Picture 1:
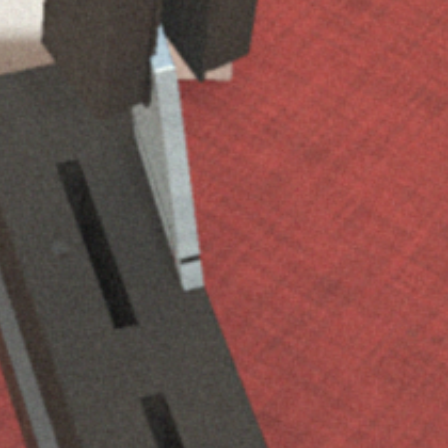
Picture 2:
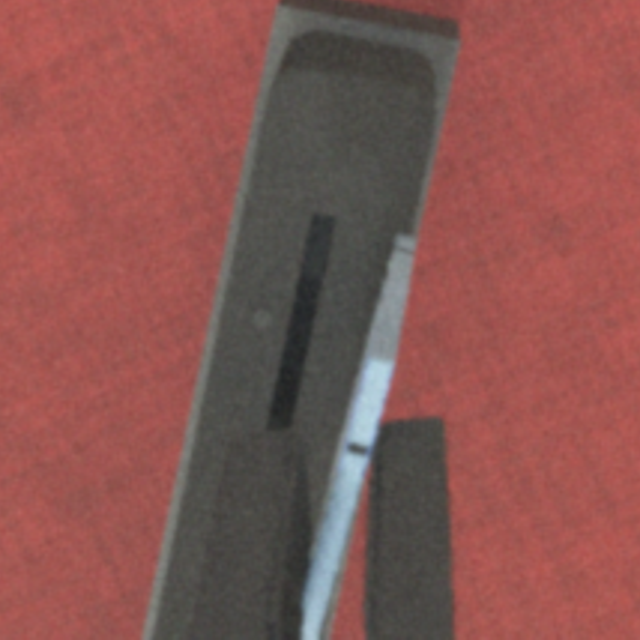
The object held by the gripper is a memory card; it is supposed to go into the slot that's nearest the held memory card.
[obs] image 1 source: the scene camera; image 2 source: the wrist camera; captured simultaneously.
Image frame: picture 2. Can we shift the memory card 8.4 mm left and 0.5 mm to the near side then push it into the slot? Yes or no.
No. Tilt the memory card's rear end 4° right and 6° to the far side, pivoting on its leading end. Turn it 4° counterclockwise, as seen from its rear end. Then make that move, and slide it straight in.

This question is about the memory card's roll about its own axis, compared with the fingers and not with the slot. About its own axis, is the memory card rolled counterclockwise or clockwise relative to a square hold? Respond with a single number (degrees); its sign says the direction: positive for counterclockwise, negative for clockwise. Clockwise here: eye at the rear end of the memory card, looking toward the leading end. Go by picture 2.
-19
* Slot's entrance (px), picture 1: [95, 241]
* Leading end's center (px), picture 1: [169, 211]
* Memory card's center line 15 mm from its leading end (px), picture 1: [155, 113]
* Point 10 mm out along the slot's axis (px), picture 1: [94, 181]
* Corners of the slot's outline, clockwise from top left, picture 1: [54, 163], [78, 158], [139, 324], [114, 329]
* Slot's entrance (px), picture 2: [301, 323]
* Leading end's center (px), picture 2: [376, 346]
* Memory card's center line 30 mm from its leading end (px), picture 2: [344, 491]
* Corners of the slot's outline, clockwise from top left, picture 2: [312, 212], [337, 216], [290, 433], [265, 429]
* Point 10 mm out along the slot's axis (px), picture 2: [291, 372]
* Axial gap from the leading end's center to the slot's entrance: 2.2 mm
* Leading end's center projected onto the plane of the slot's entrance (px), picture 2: [377, 335]
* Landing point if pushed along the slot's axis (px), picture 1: [169, 224]
